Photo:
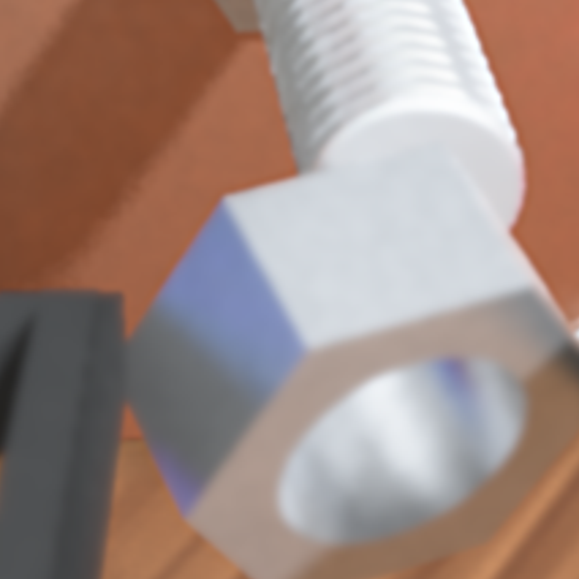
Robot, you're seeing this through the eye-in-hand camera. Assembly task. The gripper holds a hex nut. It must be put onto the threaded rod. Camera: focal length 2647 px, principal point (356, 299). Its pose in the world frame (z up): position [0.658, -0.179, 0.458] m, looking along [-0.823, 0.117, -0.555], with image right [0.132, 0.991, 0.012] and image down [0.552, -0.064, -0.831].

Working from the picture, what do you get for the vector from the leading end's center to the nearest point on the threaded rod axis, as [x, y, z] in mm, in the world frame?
[-0.1, 5.5, -0.1]
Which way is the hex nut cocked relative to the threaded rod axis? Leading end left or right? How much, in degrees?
12° left
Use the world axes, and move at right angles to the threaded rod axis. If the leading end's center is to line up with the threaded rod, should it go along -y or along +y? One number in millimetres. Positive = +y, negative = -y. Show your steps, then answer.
Move right ≈ 5.3 mm, along [-0.01, 0.97, 0.24]
Move farther from the camera ≈ 1.4 mm, along [0.00, 0.24, -0.97]
y: 5.3 × 0.97 + 1.4 × 0.24 = 5.5 mm
Final answer: 5.5
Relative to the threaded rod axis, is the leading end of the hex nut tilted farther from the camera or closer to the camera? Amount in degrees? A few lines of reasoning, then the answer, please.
Leading end at (318, 302)
10 mm back along its center line: (420, 480)
If it were straight, that would be at (353, 447)
The difference has a component of 61.2 px farther from the camera
At about 20.39 px/mm, that's 61.2 / 20.39 = 3.0 mm
Its back end leans asin(3.0 / 10) = 17° that way, so its leading end points closer to the camera
Final answer: 17° closer
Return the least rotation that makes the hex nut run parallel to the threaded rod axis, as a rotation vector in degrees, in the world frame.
[0, -14, -16]
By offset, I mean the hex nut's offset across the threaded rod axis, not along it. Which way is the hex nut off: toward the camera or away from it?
Toward the camera, 1.4 mm.
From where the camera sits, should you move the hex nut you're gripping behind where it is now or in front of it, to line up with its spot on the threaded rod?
Behind
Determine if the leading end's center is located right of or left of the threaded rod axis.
Left
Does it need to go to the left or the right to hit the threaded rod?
right
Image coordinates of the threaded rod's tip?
(418, 196)
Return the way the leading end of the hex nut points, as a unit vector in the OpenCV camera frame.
[-0.41, -0.69, 0.60]
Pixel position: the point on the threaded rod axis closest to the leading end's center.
(449, 294)
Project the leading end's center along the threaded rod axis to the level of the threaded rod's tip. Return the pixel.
(293, 203)
